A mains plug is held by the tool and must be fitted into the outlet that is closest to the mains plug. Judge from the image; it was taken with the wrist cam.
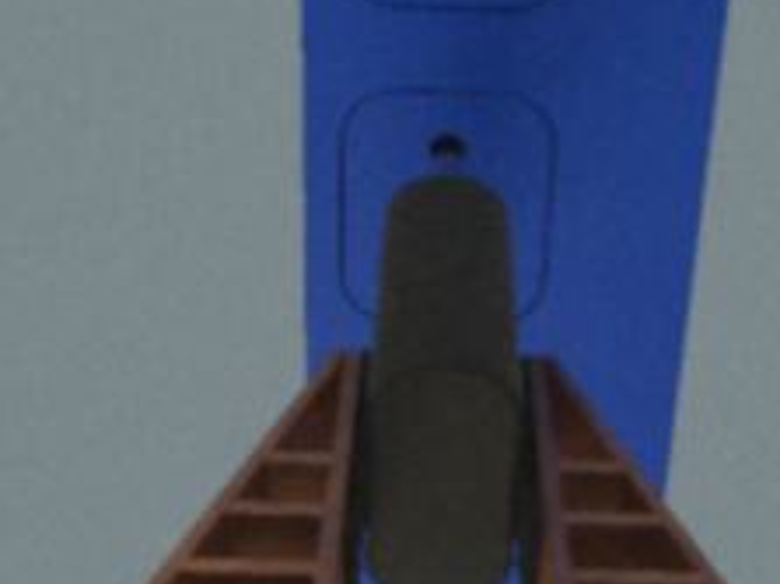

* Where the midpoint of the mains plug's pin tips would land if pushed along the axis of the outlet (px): (445, 210)
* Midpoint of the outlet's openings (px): (445, 212)

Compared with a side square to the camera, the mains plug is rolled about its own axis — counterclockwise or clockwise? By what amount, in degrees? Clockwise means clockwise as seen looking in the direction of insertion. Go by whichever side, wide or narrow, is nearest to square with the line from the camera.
Clockwise, 1°
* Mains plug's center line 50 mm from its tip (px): (442, 443)
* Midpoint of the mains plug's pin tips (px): (445, 227)
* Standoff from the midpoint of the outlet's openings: 5 mm

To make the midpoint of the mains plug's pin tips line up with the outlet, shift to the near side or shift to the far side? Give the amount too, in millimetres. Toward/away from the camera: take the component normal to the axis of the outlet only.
0 mm
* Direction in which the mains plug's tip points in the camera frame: [0.00, -0.49, 0.87]
